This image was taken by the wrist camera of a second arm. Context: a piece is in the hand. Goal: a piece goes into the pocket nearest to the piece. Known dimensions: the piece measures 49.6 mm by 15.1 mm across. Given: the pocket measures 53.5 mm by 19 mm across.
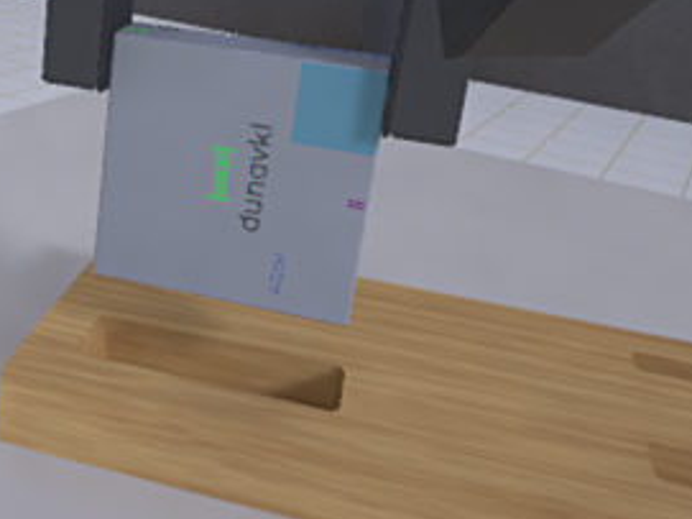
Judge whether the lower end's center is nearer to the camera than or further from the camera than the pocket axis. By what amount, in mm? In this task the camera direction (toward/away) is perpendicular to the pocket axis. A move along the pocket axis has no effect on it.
nearer, 3.4 mm
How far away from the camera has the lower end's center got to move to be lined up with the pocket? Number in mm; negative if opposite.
3.4
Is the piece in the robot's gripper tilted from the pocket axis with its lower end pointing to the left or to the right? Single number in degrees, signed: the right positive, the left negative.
0
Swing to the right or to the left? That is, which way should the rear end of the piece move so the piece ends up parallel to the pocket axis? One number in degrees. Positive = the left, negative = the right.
0
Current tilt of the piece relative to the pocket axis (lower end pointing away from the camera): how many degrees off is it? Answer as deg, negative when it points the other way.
0
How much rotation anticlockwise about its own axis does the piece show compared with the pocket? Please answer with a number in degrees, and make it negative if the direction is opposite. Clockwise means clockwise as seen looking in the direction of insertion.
0
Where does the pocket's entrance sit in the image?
[210, 359]
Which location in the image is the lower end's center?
[222, 284]
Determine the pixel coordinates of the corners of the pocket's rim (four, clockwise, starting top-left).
[100, 312], [345, 366], [339, 413], [73, 351]
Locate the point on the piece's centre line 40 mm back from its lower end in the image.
[247, 87]
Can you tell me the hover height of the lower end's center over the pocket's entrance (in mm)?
18.5 mm
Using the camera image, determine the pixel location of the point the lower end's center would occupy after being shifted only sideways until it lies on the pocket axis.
[221, 277]
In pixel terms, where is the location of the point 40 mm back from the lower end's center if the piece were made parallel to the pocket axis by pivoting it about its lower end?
[247, 87]
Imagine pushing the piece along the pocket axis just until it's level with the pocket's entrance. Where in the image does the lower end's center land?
[211, 367]
